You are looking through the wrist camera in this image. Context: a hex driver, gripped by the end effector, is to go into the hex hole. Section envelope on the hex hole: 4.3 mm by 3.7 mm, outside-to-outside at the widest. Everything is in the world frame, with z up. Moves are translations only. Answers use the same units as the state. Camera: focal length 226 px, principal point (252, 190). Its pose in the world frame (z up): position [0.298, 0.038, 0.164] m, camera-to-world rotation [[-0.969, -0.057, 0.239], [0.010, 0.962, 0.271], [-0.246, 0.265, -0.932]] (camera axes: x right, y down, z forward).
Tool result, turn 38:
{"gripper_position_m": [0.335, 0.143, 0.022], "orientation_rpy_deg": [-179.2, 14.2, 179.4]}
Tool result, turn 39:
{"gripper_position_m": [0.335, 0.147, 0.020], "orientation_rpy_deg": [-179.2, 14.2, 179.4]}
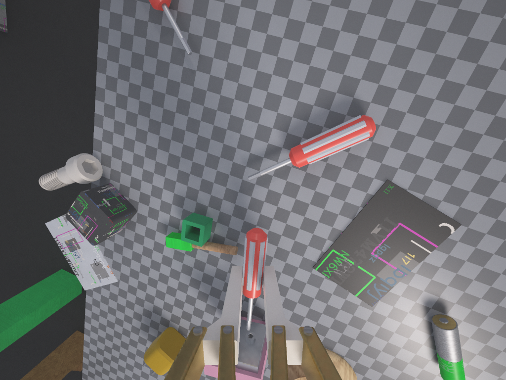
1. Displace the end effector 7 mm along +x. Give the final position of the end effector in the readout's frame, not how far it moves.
[0.342, 0.147, 0.020]
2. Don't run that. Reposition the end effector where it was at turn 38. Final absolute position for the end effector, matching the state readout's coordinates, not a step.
[0.335, 0.143, 0.022]
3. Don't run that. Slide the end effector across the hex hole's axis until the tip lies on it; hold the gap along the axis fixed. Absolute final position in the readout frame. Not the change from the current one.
[0.333, 0.147, 0.020]
